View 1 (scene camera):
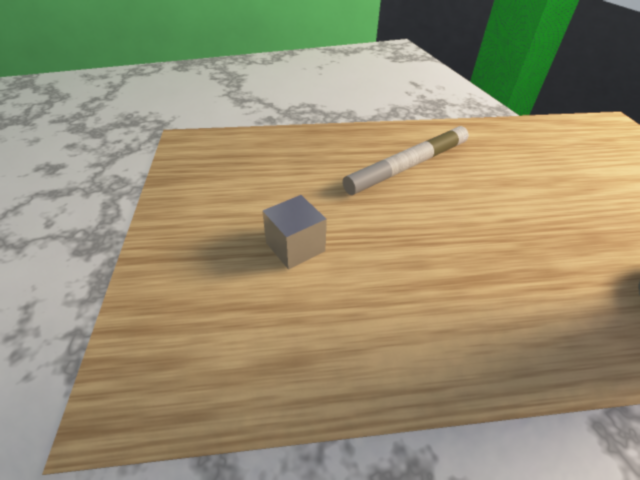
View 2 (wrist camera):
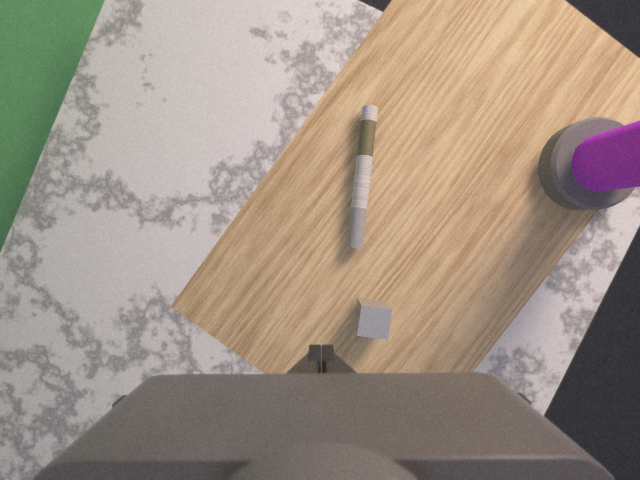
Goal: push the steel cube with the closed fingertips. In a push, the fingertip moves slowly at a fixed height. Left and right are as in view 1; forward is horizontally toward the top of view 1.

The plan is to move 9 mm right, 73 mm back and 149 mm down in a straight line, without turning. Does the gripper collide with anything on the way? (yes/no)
yes
